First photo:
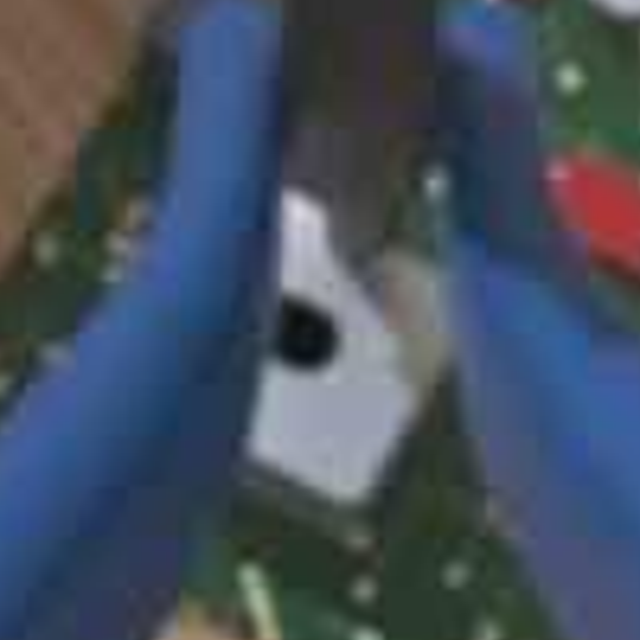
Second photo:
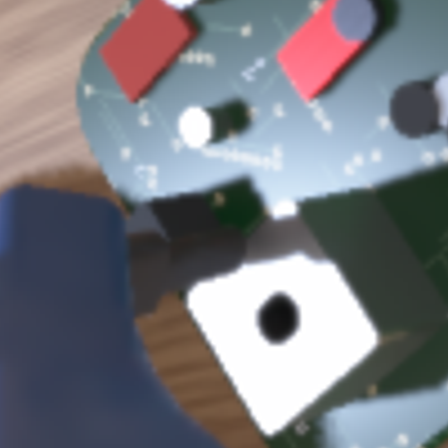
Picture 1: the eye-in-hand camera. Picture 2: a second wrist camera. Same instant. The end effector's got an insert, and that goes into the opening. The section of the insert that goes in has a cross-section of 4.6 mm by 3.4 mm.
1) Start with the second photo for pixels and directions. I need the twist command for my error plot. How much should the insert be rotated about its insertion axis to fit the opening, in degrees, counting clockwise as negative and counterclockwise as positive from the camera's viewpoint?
-28.9°
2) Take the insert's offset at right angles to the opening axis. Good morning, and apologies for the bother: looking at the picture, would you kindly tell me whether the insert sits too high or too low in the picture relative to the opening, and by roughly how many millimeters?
Too high, by 6.8 mm
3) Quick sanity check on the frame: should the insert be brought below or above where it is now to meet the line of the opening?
Below
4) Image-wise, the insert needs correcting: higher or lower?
Lower
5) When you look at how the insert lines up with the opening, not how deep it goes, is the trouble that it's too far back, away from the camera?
Yes
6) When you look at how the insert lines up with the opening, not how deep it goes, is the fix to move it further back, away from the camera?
No
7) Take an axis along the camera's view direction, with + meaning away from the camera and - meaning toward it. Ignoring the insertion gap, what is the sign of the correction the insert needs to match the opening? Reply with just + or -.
-
